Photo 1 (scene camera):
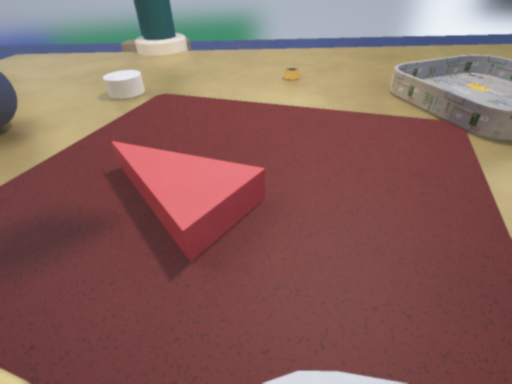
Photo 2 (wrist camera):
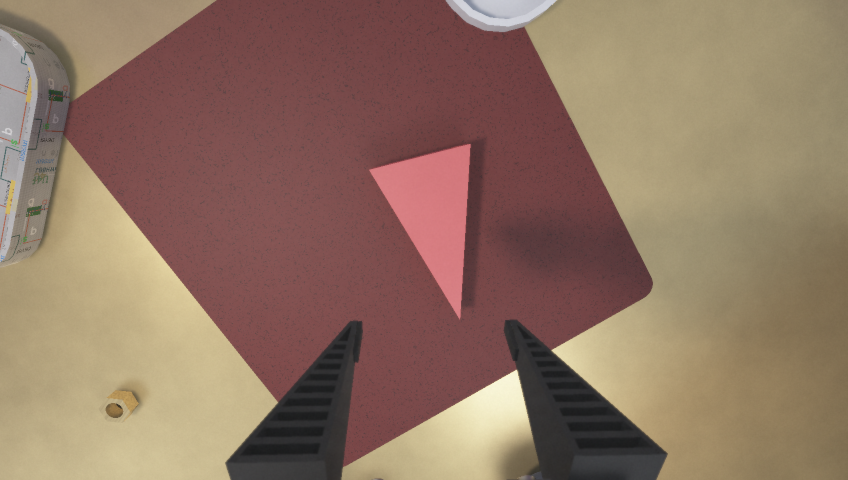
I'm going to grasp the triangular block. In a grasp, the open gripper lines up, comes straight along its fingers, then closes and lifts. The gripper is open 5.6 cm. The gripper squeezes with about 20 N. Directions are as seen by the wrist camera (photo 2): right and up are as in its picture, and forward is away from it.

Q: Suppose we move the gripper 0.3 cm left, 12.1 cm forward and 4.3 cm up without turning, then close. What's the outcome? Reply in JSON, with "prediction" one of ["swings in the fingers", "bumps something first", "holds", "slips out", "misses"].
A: {"prediction": "holds"}

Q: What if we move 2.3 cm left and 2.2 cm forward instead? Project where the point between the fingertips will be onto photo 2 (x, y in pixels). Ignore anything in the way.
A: (380, 315)

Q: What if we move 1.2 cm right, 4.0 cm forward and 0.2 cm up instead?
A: (456, 304)

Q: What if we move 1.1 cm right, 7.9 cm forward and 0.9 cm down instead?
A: (449, 313)

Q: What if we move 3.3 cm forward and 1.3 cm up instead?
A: (432, 284)

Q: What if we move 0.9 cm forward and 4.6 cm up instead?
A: (433, 209)

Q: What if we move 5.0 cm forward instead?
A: (431, 305)

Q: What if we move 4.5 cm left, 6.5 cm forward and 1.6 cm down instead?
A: (350, 331)
